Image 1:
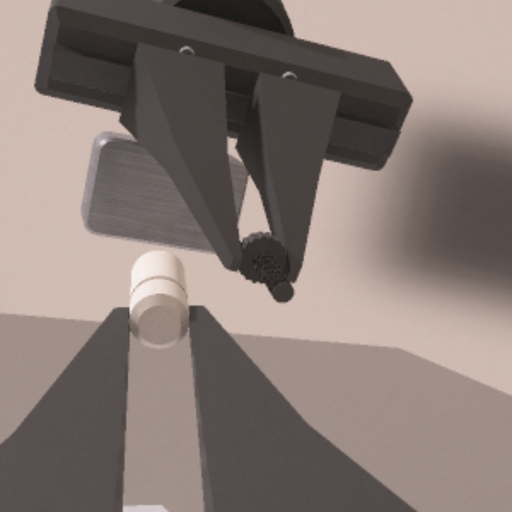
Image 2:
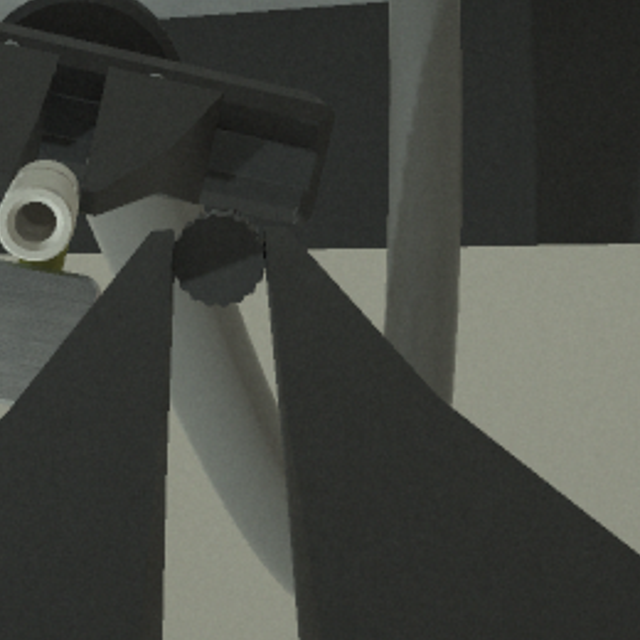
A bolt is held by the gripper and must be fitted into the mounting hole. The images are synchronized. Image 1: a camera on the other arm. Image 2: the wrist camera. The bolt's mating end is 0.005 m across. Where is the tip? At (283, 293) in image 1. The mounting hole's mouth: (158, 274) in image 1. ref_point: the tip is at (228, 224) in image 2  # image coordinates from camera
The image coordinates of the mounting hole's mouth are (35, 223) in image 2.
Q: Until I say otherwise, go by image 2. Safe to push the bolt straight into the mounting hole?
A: No. Swing the bolt's rear end 8° right, pivoting on its tip. Move the bolt 27 mm left. Then push it straight in.
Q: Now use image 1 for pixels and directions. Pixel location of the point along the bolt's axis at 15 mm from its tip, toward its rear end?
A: (266, 266)
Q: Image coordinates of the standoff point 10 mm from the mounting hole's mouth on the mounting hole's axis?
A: (158, 257)
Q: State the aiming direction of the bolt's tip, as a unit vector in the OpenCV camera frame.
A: [0.18, 0.36, -0.91]
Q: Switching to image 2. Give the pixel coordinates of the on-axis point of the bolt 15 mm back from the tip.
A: (222, 248)
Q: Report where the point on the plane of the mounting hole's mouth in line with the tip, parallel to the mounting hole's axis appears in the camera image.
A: (226, 220)
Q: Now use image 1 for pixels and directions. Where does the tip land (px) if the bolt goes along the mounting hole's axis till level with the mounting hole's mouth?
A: (285, 299)
